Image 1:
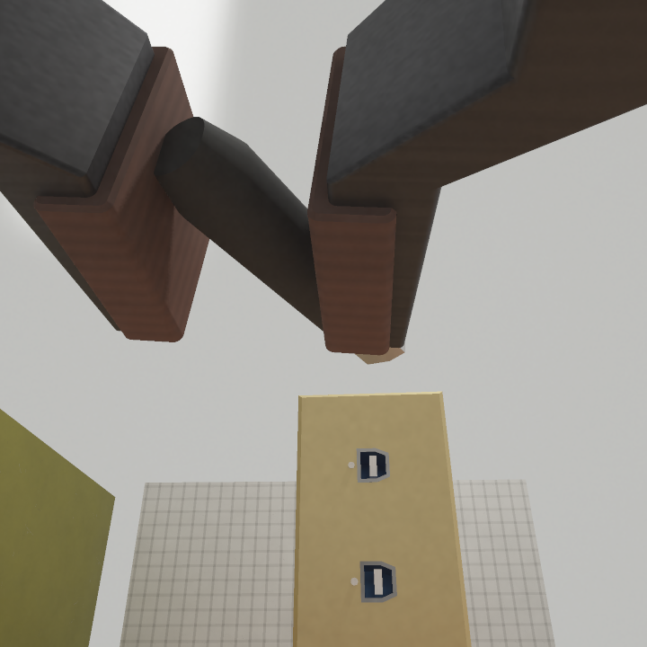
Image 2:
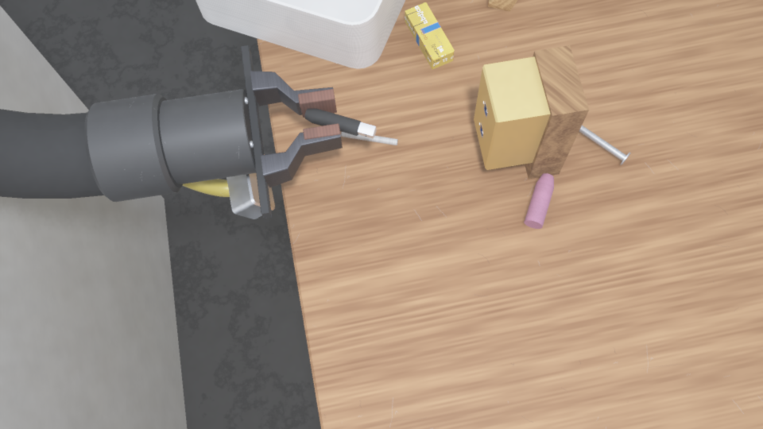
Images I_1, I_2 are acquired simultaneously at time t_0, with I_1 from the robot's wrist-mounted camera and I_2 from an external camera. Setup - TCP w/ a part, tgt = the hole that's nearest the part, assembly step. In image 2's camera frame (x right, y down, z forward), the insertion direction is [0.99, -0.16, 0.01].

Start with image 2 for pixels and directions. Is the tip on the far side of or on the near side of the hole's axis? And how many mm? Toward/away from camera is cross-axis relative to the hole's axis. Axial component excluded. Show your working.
Image 2: tip at (374, 132), hole at (485, 110)
Image 1: tip at (387, 342), hole at (373, 465)
Let g be the gap along the axis, d the offset away from image 2's camera, and s the offset downward in image 2
s ≈ 3.3 mm
In image 2 it looks 81.8 mm out along the axis: 0.98 g + 0.18 d = 81.8
In image 1 it looks 21.6 mm out along the axis: 0.29 g - 0.87 d - 0.4 s = 21.6
Solving: g = 83.2 mm, d = 1.4 mm
Answer: Far side, 1.4 mm

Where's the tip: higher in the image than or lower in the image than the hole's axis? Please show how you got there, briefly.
Tip at (374, 132), hole at (485, 110)
Gap along the axis ≈ 82.9 mm
Pushed straight in, it lands at (486, 115)
Its miss has a component of 4.6 px toward the bottom of the picture
Scale that way ≈ 1.37 px/mm
Offset = 4.6 / 1.37 = 3.4 mm
Answer: Lower

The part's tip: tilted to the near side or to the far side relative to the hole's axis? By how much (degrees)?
Near side, 14 degrees

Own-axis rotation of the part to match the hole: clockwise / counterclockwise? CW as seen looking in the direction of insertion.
Counterclockwise

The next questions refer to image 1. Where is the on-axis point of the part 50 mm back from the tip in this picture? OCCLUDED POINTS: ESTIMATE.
(198, 165)

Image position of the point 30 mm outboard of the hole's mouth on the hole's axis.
(373, 430)

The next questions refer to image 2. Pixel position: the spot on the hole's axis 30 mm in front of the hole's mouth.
(445, 116)

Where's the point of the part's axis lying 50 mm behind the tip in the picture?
(311, 114)

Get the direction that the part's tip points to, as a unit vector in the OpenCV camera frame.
[0.95, 0.29, -0.15]

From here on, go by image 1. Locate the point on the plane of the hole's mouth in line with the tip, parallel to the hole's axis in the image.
(380, 474)
